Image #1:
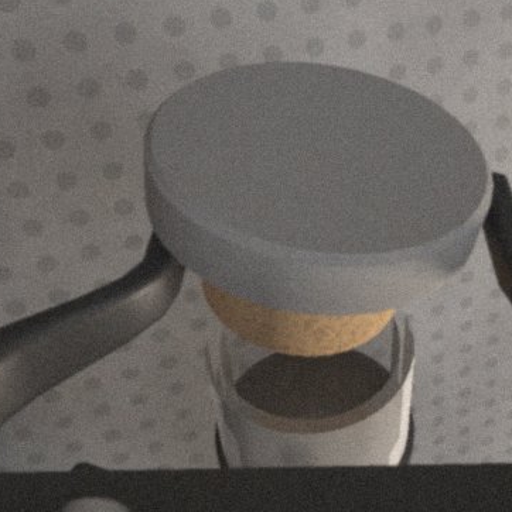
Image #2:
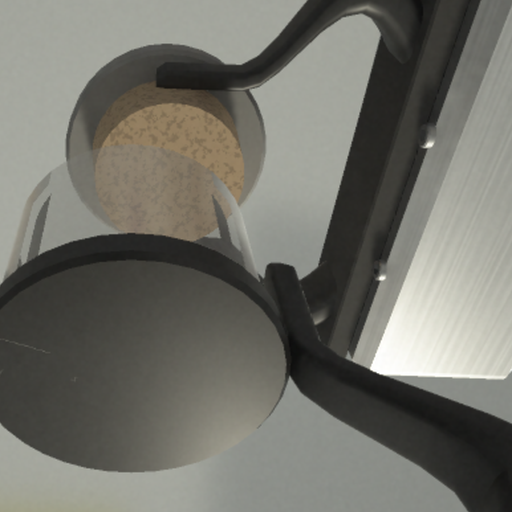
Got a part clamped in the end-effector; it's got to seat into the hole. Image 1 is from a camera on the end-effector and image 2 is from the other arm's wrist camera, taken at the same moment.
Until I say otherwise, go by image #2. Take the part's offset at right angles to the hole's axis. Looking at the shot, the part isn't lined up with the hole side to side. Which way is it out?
Right
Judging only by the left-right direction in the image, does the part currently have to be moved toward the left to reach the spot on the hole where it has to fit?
Yes
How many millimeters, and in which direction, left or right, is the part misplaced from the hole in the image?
7.9 mm, right
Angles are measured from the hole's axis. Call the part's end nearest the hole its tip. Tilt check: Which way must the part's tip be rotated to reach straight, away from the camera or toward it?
The tip must be rotated 9.3° away from the camera.
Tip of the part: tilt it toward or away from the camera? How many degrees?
Away, 9.3°
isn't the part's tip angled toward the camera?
yes
